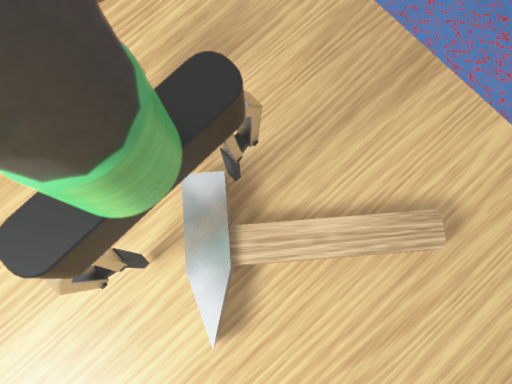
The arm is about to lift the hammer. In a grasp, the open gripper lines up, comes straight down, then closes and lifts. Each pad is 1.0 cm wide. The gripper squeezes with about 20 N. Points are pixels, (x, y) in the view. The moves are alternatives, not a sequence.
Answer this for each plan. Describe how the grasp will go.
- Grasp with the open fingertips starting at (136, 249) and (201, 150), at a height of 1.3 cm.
A finger catches its edge, and pushes it aside.
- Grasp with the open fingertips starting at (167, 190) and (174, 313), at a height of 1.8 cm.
The fingers miss it, and close on air.
